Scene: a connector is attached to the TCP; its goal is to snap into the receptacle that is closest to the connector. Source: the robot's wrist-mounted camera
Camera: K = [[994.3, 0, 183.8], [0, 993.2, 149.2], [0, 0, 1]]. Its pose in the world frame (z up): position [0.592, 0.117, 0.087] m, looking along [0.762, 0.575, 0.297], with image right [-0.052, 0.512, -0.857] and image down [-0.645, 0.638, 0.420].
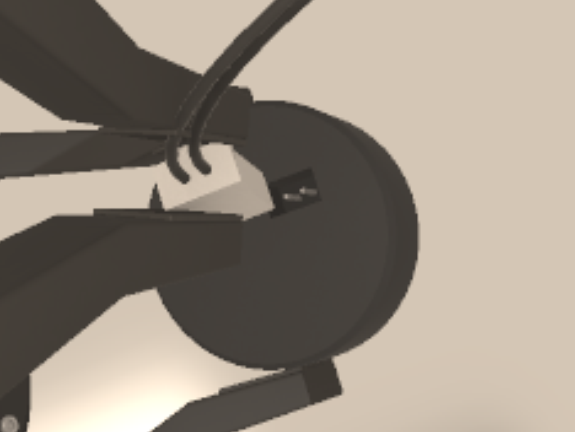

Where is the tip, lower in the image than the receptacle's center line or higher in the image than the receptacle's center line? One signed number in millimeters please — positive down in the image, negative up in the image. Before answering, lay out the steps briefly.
Tip at (240, 202), receptacle at (291, 193)
Gap along the axis ≈ 22.9 mm
Pushed straight in, it lands at (295, 208)
Its miss has a component of 14.9 px down in the image
Scale that way ≈ 6.1 px/mm
Offset = 14.9 / 6.1 = 2.4 mm
=> +2.4
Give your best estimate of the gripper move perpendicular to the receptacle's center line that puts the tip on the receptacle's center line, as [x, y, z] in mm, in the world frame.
[2.2, -1.6, -0.3]
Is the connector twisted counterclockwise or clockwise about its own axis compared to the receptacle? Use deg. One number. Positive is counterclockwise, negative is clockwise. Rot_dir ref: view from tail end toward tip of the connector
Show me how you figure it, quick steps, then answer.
Across its tip, its midline runs from (211, 213) to (269, 191)
Matched to the receptacle, that would run from (211, 211) to (269, 192)
So it's rolled about 3° counterclockwise
=> +3
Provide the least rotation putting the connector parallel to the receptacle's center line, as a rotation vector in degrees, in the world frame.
[-8, 5, -4]
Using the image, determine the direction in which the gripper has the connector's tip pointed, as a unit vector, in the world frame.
[0.53, 0.84, 0.08]
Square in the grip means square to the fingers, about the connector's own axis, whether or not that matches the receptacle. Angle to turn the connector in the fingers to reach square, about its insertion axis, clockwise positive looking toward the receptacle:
+25°
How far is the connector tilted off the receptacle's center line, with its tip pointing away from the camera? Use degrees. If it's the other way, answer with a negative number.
+6
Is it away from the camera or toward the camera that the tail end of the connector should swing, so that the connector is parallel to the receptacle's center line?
Away
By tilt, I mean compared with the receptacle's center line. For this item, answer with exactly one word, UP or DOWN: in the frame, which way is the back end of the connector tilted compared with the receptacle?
UP
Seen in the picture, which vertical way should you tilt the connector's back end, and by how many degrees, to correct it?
Down, 9°
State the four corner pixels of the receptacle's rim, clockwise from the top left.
(261, 185), (311, 167), (321, 200), (271, 218)
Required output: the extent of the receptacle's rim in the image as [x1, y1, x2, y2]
[261, 167, 321, 218]
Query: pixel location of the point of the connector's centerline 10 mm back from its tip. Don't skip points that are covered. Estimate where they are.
(218, 188)
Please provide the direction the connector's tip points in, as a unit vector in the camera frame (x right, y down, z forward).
[0.33, 0.23, 0.91]
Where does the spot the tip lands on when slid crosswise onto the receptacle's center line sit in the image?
(234, 184)
